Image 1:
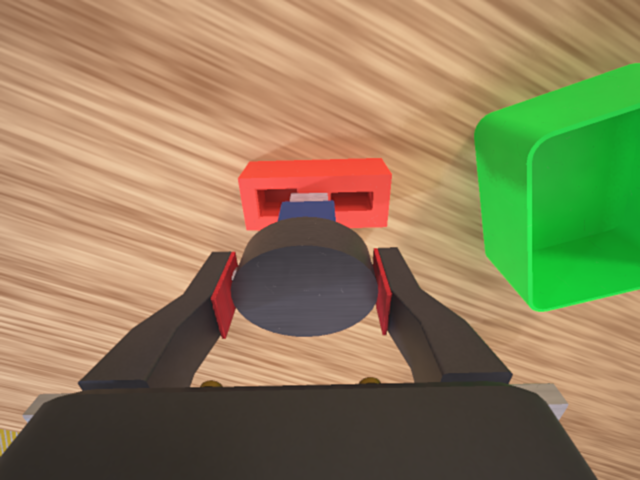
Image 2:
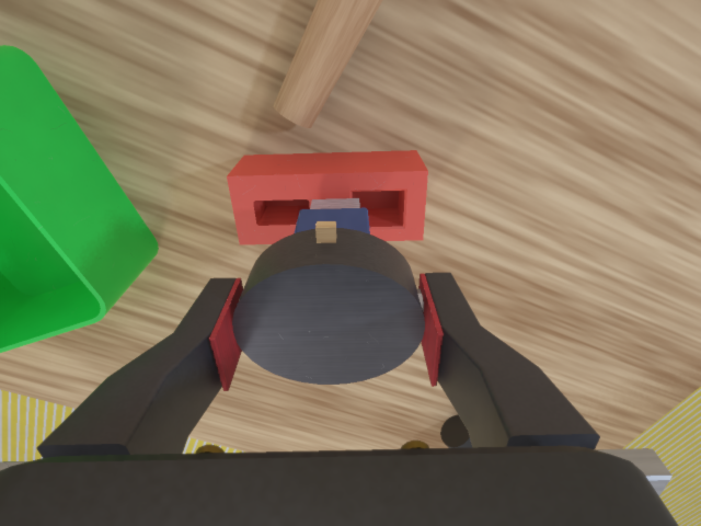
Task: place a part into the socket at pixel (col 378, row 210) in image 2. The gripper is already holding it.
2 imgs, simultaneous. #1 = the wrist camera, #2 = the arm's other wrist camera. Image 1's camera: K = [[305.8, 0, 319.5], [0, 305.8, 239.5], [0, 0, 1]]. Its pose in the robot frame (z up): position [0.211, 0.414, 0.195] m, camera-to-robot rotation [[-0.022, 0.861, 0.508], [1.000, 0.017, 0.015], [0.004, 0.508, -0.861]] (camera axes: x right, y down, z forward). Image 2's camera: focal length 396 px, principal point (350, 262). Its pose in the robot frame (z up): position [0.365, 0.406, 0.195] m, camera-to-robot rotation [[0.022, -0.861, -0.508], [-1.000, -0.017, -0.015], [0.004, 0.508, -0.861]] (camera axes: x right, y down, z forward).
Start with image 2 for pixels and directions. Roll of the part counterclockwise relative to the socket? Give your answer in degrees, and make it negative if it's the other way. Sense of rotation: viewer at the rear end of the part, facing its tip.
0

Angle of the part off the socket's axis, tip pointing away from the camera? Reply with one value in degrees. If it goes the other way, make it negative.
0

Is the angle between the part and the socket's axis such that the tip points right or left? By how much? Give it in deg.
0 degrees

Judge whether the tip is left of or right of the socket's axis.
left

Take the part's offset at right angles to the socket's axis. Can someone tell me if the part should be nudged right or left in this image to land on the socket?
It should be nudged right.
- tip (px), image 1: (309, 204)
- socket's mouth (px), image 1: (278, 203)
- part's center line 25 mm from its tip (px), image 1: (308, 222)
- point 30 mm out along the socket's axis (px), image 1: (271, 225)
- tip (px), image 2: (336, 213)
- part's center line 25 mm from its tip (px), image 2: (334, 237)
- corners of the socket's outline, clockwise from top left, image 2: (351, 192), (405, 191), (403, 227), (352, 228)
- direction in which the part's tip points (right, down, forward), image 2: [0.00, -0.51, 0.86]
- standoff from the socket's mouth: 3 mm
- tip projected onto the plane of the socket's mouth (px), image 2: (336, 211)
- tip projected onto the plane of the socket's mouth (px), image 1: (310, 202)

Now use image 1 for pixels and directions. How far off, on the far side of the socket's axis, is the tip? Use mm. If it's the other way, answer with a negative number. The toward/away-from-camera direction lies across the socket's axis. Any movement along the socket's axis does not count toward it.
-5

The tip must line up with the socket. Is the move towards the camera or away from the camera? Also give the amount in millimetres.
away, 5 mm

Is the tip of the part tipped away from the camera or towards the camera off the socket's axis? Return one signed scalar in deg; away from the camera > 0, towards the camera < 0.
0
